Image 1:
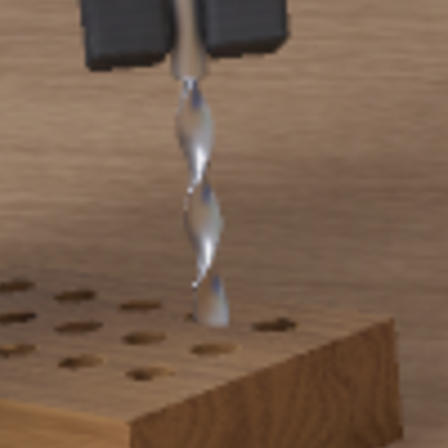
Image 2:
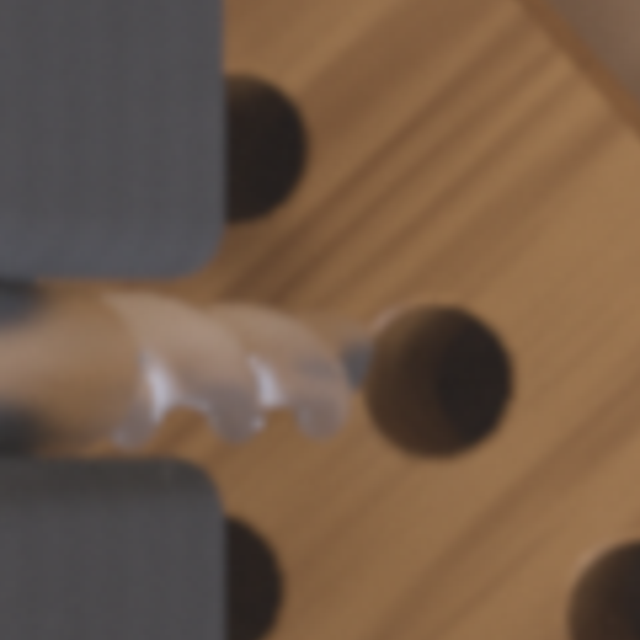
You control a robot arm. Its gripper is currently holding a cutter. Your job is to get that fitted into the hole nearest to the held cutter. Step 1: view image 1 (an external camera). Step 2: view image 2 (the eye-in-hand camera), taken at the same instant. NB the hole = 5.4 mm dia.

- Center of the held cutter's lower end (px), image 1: (211, 323)
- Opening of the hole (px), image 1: (214, 348)
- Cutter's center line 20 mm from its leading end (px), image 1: (196, 153)
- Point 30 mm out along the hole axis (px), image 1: (192, 92)
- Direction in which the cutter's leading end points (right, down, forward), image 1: [0.08, 0.97, 0.25]
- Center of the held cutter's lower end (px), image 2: (333, 375)
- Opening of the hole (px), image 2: (434, 380)
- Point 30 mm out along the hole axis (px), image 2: (190, 375)
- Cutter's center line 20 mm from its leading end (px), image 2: (163, 371)
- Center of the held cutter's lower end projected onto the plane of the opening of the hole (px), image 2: (348, 376)
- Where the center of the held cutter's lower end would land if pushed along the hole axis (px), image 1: (212, 341)

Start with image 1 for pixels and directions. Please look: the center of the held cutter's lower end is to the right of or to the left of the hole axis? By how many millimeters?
0.1 mm left

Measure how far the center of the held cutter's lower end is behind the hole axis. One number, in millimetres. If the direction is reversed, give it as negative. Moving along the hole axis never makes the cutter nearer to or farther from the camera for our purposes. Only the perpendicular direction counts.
3.0

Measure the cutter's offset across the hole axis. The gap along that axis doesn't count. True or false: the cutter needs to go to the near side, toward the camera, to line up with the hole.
True

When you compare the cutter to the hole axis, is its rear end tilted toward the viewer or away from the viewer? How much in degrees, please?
0 deg
